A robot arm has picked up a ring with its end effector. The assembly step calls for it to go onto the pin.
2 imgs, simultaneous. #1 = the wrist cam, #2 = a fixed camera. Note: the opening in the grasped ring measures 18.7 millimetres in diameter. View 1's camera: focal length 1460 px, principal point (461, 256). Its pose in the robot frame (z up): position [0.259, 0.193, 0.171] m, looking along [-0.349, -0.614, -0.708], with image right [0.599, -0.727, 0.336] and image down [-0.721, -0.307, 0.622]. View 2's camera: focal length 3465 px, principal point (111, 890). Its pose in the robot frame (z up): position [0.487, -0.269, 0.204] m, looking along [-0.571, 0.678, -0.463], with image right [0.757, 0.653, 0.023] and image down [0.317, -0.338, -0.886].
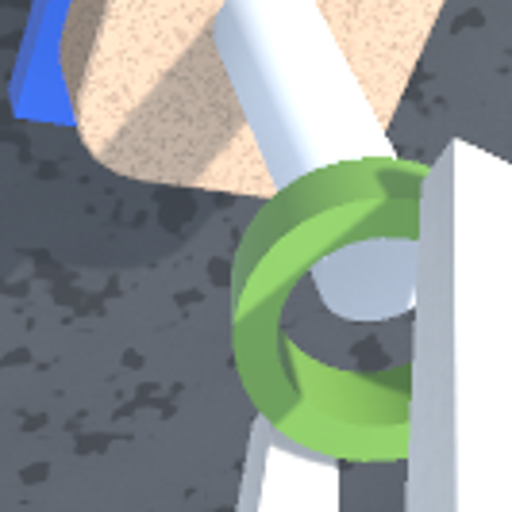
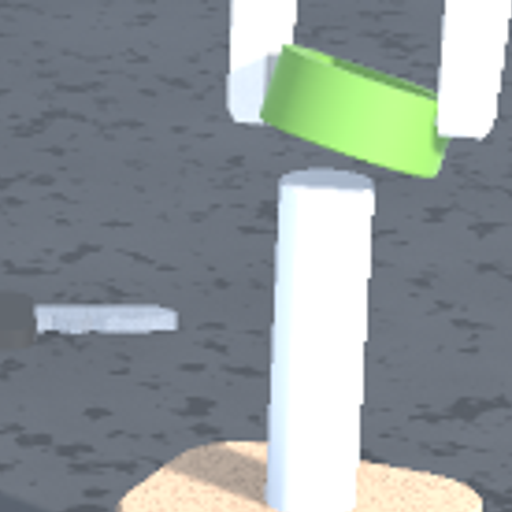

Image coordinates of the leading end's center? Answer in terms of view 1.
(370, 285)
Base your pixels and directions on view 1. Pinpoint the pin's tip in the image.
(383, 271)
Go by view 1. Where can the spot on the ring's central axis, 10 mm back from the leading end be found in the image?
(383, 333)
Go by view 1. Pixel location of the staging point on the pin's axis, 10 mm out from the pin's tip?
(415, 338)
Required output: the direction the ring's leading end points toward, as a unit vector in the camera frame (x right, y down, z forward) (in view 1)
[-0.17, -0.41, 0.90]
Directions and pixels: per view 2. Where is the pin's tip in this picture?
(326, 182)
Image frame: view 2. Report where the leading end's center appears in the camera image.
(347, 147)
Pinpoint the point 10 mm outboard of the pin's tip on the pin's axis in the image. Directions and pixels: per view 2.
(330, 110)
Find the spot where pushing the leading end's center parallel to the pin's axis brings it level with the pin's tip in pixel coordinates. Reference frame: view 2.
(345, 177)
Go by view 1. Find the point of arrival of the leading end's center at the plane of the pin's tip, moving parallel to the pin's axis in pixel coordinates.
(357, 257)
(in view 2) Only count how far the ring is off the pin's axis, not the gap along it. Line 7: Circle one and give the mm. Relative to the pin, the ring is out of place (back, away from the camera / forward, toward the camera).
Back, away from the camera, 3 mm
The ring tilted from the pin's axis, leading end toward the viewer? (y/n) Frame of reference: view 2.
Yes
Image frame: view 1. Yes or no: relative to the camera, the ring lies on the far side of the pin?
No
